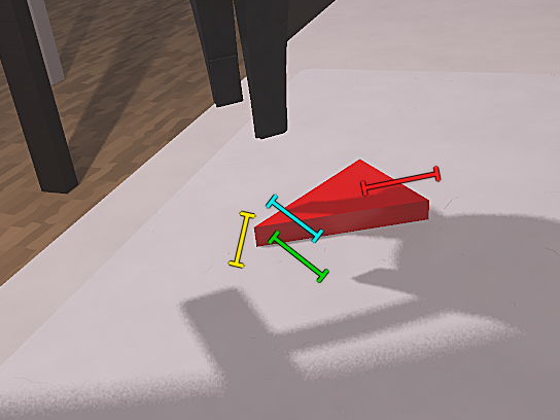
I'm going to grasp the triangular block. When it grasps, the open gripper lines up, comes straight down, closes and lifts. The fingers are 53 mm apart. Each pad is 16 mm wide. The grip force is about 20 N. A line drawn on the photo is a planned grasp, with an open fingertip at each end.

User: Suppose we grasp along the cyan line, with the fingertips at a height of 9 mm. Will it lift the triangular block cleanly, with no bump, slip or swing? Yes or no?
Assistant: Yes
